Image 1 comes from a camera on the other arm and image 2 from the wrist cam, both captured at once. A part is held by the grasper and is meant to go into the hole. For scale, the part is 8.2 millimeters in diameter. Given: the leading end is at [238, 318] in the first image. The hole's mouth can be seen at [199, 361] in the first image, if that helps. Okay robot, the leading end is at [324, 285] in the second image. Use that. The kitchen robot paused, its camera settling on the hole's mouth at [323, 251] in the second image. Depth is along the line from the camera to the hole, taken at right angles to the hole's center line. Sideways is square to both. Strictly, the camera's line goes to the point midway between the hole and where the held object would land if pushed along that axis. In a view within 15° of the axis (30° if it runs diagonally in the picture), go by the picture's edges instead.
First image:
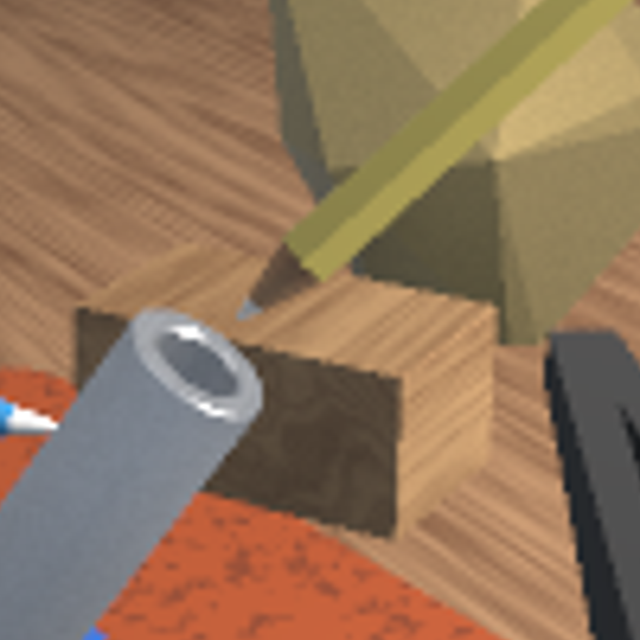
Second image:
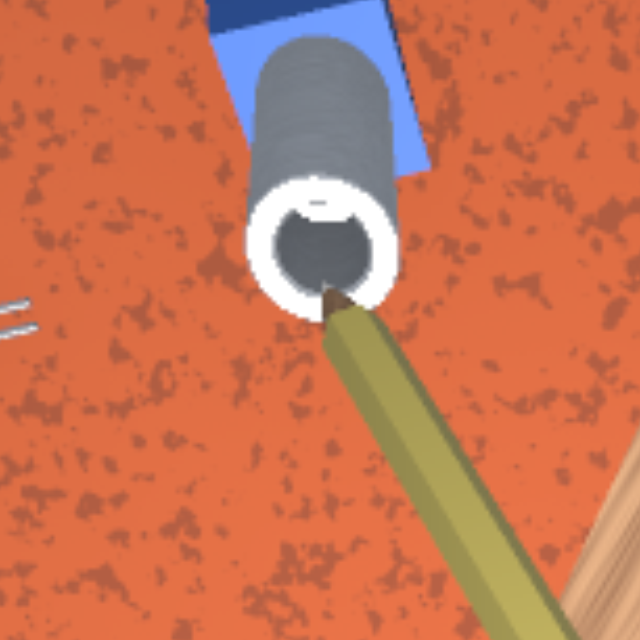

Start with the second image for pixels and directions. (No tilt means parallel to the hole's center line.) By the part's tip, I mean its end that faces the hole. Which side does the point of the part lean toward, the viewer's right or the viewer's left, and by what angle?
The viewer's left, 18°

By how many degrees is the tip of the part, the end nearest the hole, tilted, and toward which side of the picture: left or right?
18° to the left

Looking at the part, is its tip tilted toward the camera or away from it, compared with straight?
toward

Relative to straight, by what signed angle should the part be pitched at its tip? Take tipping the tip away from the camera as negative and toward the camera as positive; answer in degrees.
-5°
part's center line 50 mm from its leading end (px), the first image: [544, 38]
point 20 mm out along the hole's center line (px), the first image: [288, 241]
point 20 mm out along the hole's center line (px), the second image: [322, 325]
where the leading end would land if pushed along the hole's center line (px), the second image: [324, 257]
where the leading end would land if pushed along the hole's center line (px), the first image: [204, 365]
